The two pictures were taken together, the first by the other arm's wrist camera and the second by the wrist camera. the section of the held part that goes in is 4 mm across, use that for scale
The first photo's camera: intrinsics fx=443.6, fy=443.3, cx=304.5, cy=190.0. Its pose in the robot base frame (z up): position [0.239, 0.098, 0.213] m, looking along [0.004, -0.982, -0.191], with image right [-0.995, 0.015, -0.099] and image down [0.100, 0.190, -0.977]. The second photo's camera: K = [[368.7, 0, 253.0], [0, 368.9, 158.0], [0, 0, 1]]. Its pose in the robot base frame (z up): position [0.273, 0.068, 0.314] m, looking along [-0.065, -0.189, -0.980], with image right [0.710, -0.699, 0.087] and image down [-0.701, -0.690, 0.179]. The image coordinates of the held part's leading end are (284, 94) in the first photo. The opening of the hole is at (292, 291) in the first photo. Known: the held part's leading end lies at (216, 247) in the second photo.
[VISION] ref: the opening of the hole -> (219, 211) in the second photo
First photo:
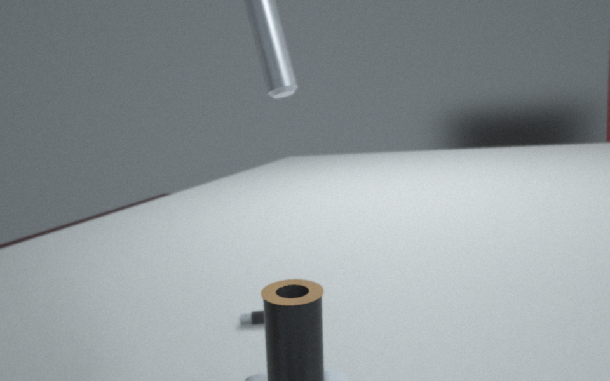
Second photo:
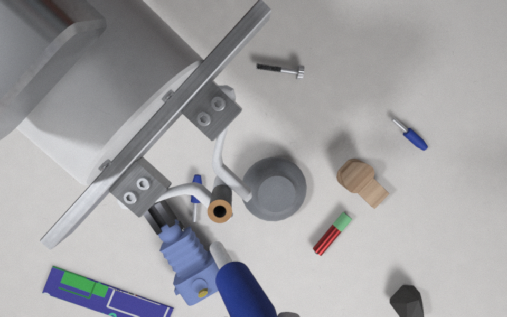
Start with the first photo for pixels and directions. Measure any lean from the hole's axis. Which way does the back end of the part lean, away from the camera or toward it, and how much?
Away from the camera, 11 degrees.
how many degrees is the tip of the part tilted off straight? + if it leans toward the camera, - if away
+11°
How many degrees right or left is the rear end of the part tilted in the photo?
12° left.
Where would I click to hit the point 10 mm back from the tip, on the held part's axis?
(264, 20)
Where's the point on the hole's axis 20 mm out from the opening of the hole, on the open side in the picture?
(286, 150)
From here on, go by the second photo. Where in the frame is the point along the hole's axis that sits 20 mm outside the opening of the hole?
(216, 235)
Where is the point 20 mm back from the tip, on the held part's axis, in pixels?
(235, 282)
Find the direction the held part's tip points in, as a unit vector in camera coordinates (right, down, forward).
[-0.32, -0.19, 0.93]
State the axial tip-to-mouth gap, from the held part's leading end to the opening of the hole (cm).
2.73 cm
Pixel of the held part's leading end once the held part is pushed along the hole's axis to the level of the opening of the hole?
(220, 211)
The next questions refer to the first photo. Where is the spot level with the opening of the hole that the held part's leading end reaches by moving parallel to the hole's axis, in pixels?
(291, 291)
